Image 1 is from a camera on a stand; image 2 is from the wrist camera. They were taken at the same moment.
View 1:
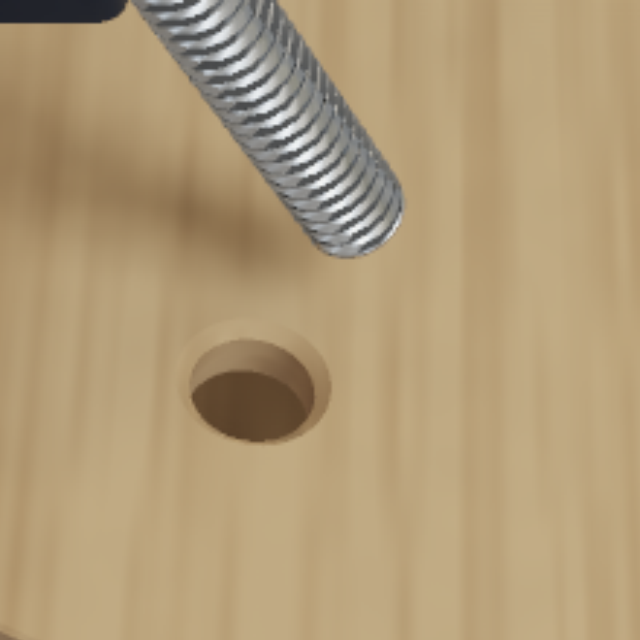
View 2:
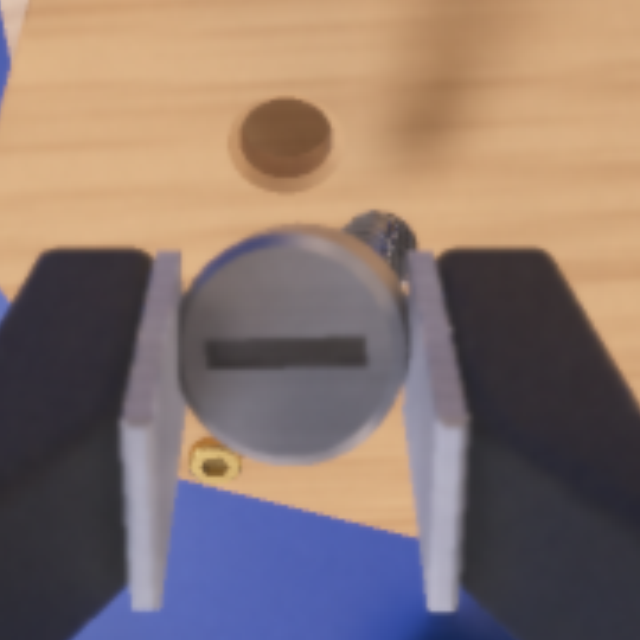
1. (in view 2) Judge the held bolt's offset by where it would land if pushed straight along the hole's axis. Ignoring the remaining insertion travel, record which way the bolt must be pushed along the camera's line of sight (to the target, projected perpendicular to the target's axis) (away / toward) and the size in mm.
Toward, 6.1 mm
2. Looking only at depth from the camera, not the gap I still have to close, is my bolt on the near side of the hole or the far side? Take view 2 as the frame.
It's on the far side.
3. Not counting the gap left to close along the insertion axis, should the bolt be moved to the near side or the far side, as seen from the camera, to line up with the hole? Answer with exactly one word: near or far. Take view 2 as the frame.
near
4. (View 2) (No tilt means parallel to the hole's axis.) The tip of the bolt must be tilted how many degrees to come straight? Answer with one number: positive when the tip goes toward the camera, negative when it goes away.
+29°
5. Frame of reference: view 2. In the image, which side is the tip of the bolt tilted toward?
Right
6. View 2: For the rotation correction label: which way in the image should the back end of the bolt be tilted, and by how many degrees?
Right, 8°
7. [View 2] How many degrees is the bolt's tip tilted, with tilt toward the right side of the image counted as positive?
8°
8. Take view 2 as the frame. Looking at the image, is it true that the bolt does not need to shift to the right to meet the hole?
Yes
